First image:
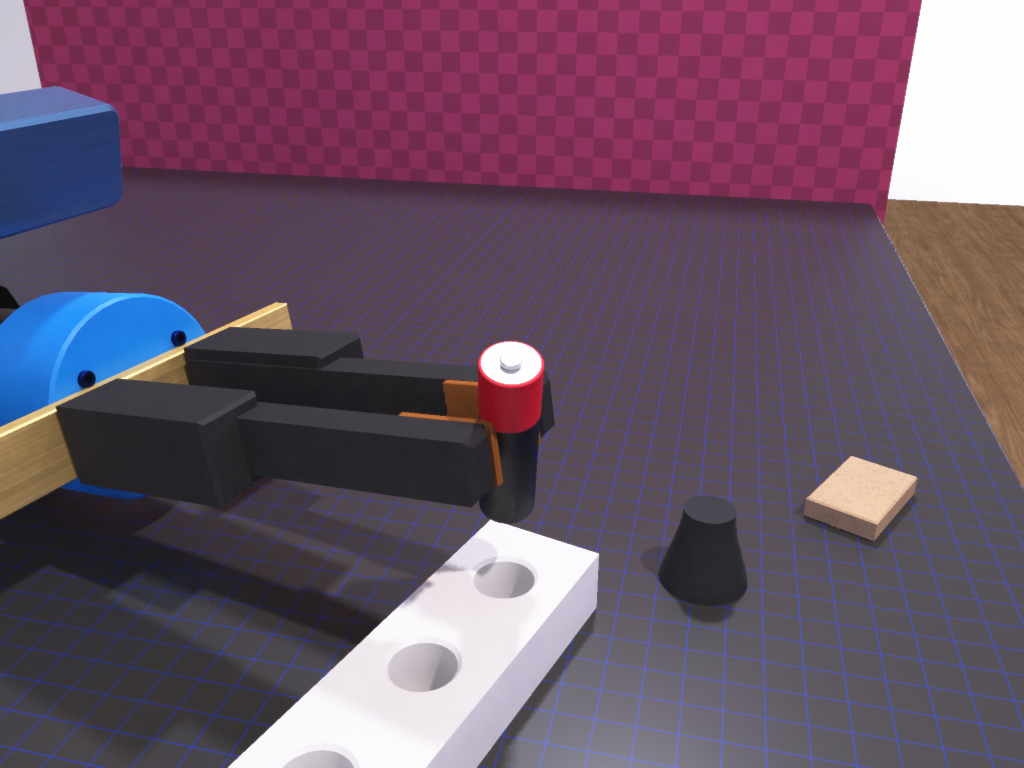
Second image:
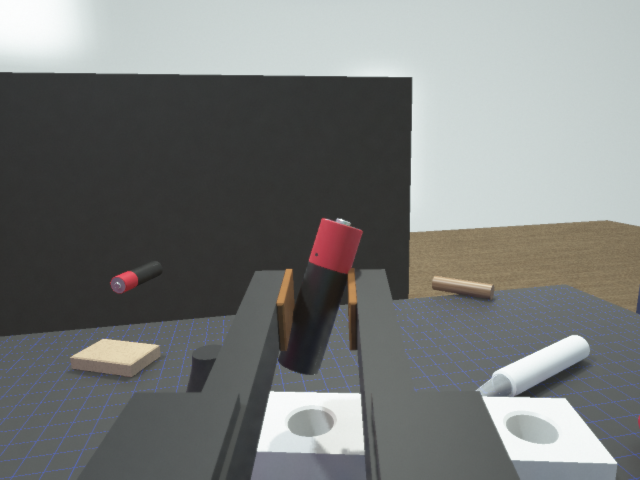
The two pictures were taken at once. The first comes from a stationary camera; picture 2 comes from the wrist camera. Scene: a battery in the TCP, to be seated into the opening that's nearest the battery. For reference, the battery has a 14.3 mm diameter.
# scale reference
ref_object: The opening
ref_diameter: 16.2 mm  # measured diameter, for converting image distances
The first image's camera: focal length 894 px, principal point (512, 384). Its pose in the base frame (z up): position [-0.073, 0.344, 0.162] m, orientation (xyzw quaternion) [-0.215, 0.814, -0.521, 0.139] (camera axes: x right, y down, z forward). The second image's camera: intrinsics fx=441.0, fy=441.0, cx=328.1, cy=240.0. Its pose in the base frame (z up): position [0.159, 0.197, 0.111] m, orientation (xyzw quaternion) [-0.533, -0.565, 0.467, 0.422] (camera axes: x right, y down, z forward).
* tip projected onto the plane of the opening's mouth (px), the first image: (507, 568)
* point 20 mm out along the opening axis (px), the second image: (309, 367)
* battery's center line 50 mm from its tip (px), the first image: (511, 362)
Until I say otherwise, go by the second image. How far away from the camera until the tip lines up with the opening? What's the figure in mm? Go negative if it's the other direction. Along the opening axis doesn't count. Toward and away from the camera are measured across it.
0.6
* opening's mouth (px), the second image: (310, 420)
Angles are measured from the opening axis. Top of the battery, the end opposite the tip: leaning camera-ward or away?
Away
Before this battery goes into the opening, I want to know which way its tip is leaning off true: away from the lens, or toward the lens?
Toward the lens
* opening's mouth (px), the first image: (503, 576)
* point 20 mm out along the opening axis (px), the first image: (503, 511)
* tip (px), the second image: (298, 366)
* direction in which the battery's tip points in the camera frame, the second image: [-0.30, 0.95, 0.02]
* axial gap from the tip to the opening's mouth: 20.7 mm
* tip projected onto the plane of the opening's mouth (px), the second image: (300, 421)
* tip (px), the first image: (506, 501)
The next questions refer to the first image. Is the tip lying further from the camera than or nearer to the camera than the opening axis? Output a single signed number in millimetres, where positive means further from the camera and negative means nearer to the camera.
3.6
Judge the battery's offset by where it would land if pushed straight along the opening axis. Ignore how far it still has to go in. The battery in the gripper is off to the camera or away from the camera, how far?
Away from the camera, 3.6 mm.
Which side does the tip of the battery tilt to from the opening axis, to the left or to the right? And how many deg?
left, 1 deg
